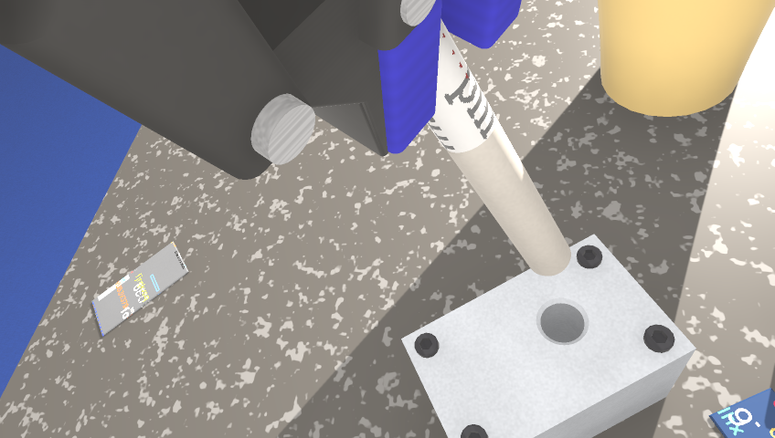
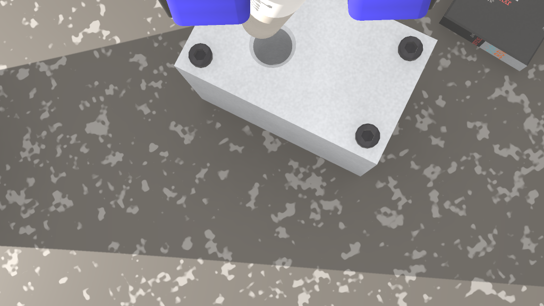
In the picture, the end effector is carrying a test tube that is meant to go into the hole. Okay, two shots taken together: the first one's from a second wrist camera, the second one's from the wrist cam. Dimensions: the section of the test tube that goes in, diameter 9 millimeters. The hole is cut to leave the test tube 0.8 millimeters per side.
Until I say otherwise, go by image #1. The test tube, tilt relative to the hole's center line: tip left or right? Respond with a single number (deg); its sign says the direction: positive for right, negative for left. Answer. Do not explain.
15
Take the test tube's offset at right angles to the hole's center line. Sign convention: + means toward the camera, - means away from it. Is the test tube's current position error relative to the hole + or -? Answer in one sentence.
The error is -.
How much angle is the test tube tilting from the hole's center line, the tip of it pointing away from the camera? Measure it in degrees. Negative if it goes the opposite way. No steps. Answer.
-1
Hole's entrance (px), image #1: [562, 320]
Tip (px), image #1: [550, 258]
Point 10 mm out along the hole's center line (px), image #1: [561, 305]
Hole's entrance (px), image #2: [272, 44]
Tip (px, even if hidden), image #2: [261, 17]
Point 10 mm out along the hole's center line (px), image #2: [270, 32]
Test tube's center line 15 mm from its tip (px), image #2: [265, 9]
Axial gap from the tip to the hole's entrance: 29.1 mm
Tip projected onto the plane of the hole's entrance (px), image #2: [269, 55]
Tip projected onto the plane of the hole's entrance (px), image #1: [553, 312]
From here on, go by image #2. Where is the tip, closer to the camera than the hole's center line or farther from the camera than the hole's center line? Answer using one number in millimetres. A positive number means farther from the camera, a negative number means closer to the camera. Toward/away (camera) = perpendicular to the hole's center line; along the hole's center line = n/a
-2.7
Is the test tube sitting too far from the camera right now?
No
